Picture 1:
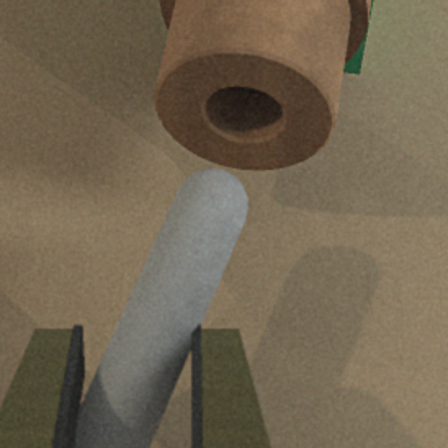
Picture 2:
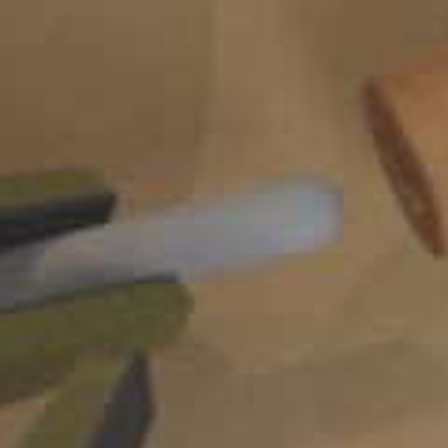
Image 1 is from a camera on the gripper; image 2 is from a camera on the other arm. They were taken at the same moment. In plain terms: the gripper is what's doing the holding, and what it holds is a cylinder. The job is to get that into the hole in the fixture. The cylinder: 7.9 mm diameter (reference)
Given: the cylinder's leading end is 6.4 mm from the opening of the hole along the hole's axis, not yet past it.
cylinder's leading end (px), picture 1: [223, 177]
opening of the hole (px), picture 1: [243, 115]
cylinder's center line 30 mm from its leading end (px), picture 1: [120, 413]
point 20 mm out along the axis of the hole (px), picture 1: [214, 269]
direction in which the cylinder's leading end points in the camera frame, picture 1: [0.35, -0.85, 0.39]
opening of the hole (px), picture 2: [401, 171]
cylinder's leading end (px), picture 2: [344, 202]
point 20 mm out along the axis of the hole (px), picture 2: [223, 248]
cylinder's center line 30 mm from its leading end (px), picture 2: [61, 277]
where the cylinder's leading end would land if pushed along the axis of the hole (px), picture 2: [399, 179]
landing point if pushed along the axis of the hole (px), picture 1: [232, 131]

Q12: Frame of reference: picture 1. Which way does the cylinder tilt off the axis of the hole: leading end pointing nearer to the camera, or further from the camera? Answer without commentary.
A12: nearer

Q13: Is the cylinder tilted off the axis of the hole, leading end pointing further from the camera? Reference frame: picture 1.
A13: no

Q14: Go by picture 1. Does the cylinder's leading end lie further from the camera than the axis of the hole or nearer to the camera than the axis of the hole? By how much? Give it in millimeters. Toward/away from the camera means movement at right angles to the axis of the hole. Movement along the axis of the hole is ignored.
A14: further, 3.0 mm

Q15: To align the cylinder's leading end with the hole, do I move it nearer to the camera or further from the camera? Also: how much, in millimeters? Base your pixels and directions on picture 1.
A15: nearer, 3.0 mm

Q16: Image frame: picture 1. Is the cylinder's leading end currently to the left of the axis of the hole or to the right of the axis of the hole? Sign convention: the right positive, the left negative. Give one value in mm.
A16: -0.9

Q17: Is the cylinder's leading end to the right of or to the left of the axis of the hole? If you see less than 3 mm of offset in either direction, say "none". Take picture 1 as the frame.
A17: none

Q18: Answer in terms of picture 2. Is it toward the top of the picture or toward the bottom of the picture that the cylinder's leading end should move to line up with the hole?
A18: up
